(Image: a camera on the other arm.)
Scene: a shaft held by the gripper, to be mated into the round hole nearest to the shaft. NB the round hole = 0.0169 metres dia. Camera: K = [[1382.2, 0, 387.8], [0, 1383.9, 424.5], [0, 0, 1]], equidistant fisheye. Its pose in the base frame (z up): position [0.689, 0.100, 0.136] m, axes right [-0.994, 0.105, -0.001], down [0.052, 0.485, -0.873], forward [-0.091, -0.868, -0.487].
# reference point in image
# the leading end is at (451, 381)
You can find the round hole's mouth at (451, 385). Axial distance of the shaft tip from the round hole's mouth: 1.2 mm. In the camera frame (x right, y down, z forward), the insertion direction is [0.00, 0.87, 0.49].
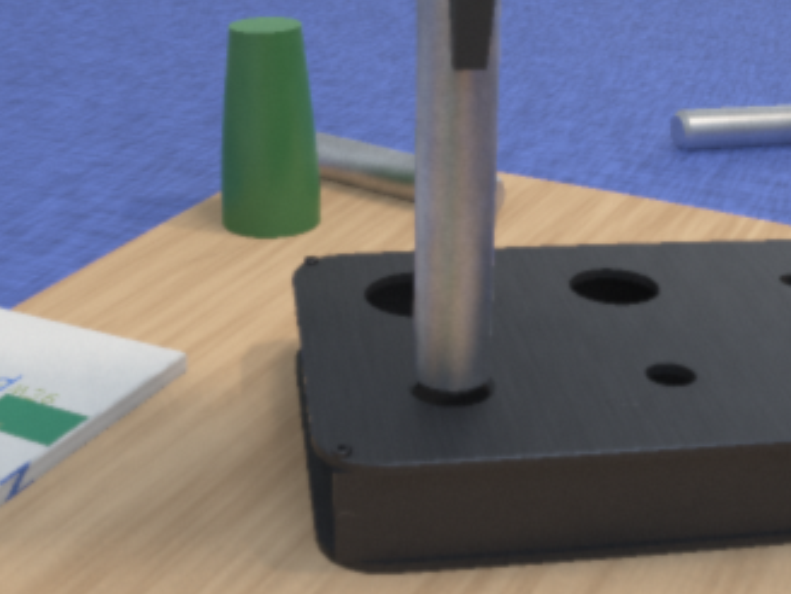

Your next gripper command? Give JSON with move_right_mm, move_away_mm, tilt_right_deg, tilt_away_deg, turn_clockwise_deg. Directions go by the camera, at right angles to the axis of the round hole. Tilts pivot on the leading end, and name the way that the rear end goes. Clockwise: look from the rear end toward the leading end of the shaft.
{"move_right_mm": 0.0, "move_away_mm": 0.0, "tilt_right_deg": 0, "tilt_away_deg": 0, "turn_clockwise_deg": 0}
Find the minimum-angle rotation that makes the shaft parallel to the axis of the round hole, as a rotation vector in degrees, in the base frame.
[0, 0, 0]
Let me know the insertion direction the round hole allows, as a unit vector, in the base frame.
[0.00, 0.00, -1.00]
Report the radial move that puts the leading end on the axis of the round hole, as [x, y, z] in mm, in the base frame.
[0.0, 0.0, 0.0]
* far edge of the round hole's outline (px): (451, 368)
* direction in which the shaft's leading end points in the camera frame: [0.00, 0.87, 0.49]
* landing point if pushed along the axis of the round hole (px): (451, 385)
